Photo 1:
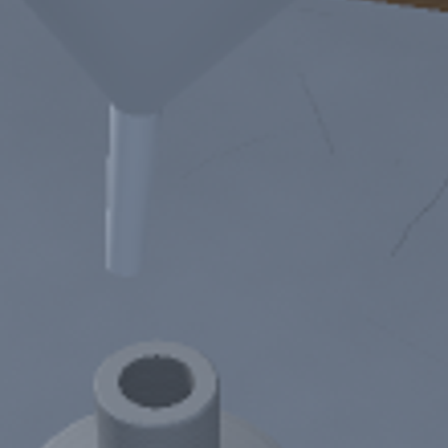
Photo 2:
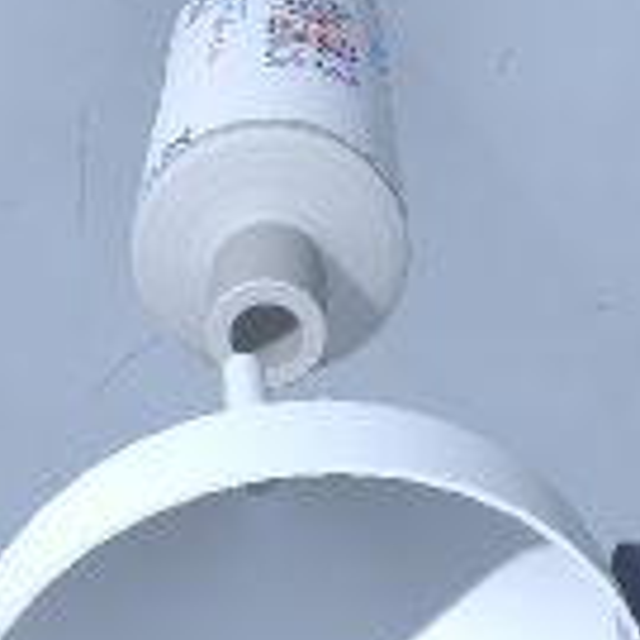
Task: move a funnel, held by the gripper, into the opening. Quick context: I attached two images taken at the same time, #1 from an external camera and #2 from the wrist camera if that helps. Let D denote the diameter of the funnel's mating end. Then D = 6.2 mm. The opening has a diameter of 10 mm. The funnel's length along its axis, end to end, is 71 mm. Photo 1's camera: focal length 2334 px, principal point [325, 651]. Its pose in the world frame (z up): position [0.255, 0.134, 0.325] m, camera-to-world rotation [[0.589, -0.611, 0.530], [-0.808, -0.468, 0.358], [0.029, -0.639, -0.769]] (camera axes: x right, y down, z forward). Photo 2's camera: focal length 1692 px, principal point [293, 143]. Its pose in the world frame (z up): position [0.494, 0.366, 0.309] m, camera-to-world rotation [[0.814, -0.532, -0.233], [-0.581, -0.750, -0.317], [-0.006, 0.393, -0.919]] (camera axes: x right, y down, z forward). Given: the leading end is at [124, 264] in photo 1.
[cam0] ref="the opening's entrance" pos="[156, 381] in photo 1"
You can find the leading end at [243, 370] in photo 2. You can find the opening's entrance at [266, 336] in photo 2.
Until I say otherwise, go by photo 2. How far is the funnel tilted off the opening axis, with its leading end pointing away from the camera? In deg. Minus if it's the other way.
2.3
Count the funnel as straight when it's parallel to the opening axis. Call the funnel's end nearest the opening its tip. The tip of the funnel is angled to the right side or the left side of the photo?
It is angled to the left side.
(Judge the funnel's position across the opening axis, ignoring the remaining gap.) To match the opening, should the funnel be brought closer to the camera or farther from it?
Farther
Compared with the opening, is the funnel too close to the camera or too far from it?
Too close
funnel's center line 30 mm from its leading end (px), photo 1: [140, 58]
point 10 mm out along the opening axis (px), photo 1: [154, 324]
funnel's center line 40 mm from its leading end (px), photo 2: [274, 563]
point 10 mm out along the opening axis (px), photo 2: [264, 375]
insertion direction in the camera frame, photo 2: [0.01, -0.39, 0.92]
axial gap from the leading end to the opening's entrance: 16.7 mm
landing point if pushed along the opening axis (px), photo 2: [247, 304]
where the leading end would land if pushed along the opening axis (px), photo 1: [129, 361]
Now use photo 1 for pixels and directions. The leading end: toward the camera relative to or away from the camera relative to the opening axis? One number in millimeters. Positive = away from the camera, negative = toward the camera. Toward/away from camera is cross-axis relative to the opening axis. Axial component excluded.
4.0
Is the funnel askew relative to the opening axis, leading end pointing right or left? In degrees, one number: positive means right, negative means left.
-5.8
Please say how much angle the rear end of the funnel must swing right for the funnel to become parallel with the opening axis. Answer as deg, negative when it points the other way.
-5.8
